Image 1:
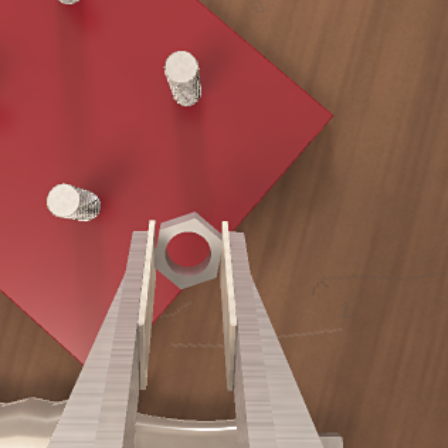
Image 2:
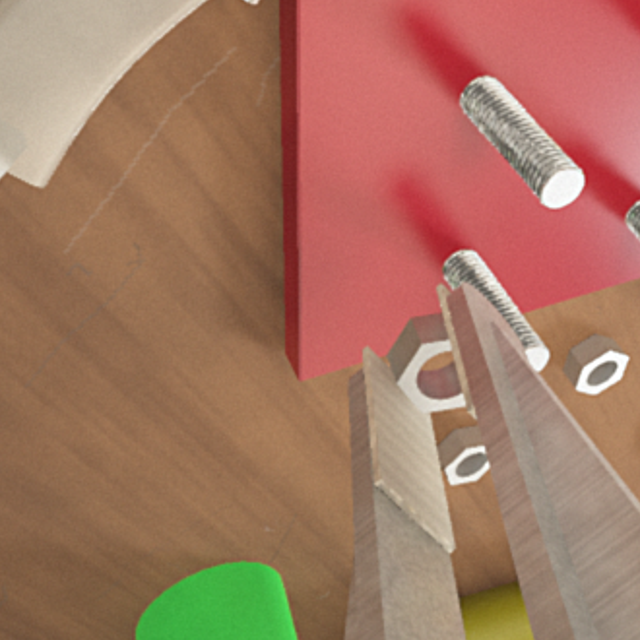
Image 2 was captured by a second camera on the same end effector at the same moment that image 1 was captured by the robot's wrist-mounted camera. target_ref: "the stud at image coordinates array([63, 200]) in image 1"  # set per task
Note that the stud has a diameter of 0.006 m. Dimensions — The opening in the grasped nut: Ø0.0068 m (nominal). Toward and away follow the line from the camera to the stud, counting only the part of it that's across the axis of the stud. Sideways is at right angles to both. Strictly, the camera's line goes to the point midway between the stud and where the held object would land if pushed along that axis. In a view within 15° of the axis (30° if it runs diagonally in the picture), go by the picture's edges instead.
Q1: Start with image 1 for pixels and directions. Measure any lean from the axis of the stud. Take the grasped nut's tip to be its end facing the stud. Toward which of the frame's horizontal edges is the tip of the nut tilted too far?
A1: Toward the top edge

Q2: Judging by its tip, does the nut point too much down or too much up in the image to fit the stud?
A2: up

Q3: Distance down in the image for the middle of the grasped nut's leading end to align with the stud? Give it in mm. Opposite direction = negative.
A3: -8

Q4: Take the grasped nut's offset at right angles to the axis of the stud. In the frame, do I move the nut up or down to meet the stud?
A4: up

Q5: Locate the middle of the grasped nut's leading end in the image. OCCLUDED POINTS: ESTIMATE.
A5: (188, 245)

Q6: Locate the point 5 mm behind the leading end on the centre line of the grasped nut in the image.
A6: (188, 254)

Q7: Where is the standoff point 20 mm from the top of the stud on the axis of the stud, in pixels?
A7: (32, 193)

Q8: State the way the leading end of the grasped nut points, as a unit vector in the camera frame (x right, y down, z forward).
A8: [-0.02, -0.17, 0.98]

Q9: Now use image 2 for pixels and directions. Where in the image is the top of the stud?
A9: (563, 188)

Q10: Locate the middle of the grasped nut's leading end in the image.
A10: (433, 346)

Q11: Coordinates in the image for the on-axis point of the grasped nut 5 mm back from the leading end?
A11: (446, 374)

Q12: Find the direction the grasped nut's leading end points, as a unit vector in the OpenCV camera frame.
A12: [-0.20, -0.50, 0.84]

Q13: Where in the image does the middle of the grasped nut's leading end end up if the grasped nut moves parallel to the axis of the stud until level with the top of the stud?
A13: (396, 288)

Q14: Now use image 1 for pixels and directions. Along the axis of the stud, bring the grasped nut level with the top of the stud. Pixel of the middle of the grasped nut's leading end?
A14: (190, 245)
